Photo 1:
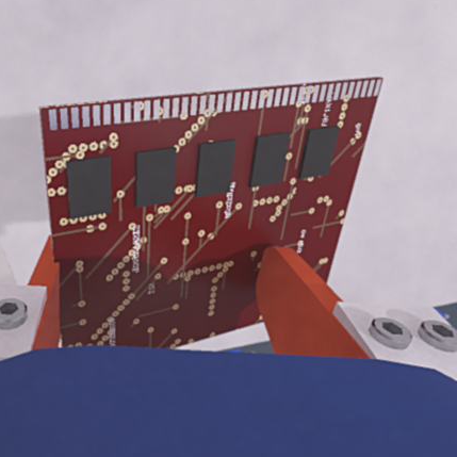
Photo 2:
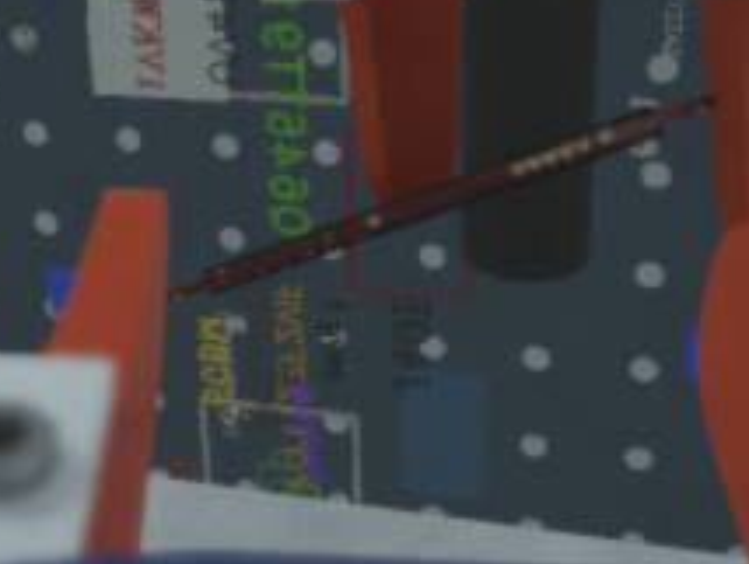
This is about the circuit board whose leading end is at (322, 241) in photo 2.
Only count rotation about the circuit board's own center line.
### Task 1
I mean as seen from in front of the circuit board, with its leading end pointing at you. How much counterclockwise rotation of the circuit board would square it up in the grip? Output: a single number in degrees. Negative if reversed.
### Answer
-21
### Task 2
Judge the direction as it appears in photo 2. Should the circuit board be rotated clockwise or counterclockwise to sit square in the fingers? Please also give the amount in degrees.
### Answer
21° clockwise
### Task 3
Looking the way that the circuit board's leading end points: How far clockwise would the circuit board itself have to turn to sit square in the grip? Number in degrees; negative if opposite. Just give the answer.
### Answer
-21
